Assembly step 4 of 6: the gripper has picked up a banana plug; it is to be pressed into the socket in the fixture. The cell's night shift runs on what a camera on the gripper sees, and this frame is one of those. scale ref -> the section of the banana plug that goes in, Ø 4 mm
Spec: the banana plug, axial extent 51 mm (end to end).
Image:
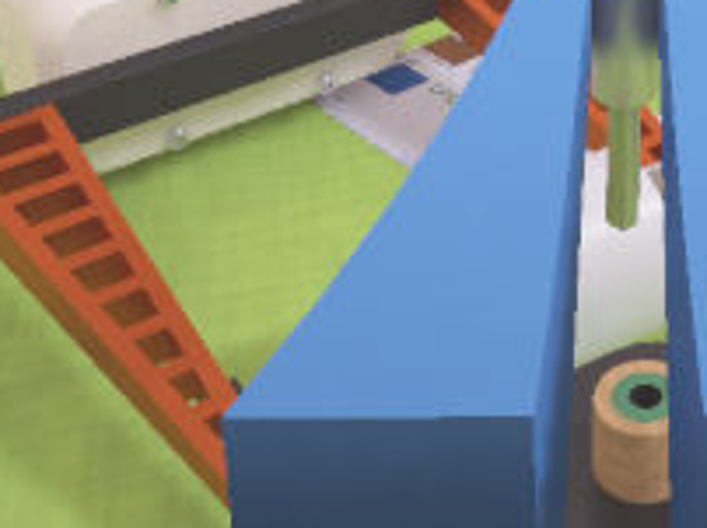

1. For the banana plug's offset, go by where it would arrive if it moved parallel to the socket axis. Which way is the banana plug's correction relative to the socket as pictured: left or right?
Right
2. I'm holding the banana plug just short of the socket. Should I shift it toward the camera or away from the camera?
I should shift it toward the camera.
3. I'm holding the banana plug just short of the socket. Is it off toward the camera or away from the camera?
It's off away from the camera.
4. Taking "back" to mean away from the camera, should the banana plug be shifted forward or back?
forward
